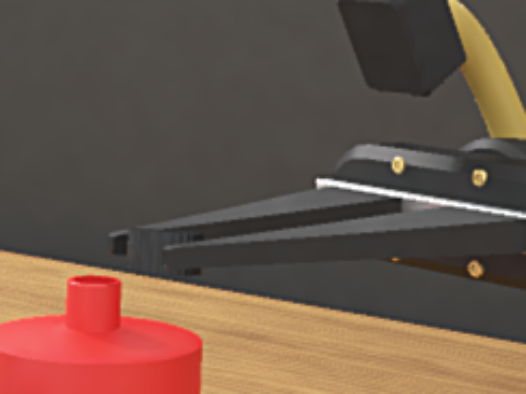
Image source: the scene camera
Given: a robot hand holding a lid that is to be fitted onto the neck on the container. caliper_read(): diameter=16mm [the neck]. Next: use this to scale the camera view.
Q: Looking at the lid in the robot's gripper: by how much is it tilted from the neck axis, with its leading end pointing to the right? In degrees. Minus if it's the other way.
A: -2

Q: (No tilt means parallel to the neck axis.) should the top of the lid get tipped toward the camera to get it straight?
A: yes

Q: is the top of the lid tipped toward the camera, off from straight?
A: no

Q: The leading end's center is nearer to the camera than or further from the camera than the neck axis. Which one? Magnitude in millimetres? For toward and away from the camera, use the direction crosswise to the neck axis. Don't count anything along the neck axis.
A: Unclear from this view: probably between 25.0 mm nearer and 11.0 mm nearer. A closer look or another angle would help.
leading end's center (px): (163, 272)
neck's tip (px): (94, 279)
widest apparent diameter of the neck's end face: 55 px
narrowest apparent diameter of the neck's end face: 10 px
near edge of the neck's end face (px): (93, 285)
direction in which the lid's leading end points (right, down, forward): [-0.07, 0.99, -0.11]
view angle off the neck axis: 79°
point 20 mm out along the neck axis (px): (97, 211)
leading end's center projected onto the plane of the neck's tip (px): (162, 295)
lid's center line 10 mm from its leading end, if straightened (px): (164, 237)
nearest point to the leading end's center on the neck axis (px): (95, 257)
